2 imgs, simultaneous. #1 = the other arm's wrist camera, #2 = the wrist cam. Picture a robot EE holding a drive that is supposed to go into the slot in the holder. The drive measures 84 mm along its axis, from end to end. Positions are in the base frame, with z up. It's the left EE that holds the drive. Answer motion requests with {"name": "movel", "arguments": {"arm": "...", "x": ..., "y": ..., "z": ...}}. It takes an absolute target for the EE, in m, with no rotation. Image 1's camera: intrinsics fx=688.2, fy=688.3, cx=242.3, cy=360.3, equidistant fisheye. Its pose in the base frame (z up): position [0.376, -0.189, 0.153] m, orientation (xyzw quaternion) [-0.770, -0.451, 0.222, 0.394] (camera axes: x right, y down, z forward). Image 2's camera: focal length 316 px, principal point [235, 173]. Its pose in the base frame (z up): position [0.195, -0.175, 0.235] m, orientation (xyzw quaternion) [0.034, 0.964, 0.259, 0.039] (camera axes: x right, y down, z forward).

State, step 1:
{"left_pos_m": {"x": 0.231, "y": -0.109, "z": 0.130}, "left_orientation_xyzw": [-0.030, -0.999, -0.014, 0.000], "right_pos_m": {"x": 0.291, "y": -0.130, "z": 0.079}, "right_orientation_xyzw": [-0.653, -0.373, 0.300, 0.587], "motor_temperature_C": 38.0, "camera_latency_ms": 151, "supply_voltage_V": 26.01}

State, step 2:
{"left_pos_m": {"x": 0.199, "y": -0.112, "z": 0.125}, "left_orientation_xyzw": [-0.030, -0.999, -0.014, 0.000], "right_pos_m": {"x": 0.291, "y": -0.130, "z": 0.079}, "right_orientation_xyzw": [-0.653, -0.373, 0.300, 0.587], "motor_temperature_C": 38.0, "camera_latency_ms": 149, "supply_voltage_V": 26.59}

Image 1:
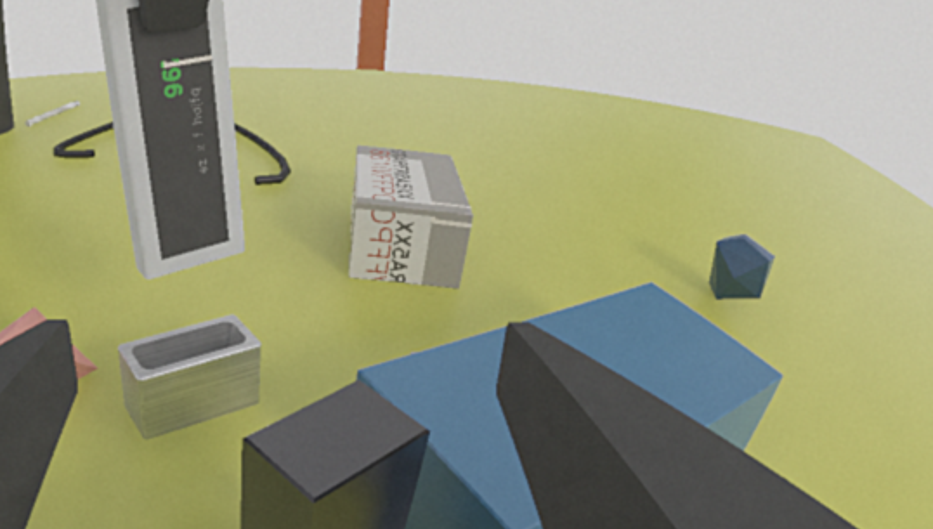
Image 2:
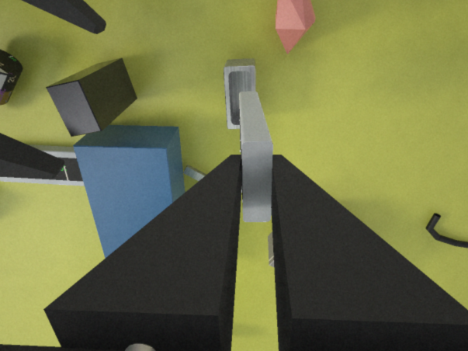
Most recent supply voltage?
26.59 V
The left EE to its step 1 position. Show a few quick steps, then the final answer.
Now at {"x": 0.199, "y": -0.112, "z": 0.125}
Move by {"x": 0.032, "y": 0.003, "z": 0.005}
x: 0.199 + 0.032 = 0.231
y: -0.112 + 0.003 = -0.109
z: 0.125 + 0.005 = 0.130
Answer: {"name": "movel", "arguments": {"arm": "left", "x": 0.231, "y": -0.109, "z": 0.130}}
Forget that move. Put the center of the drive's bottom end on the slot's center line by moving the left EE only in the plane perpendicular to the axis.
{"name": "movel", "arguments": {"arm": "left", "x": 0.205, "y": -0.116, "z": 0.125}}
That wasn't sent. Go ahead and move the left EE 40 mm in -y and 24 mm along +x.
{"name": "movel", "arguments": {"arm": "left", "x": 0.223, "y": -0.152, "z": 0.125}}
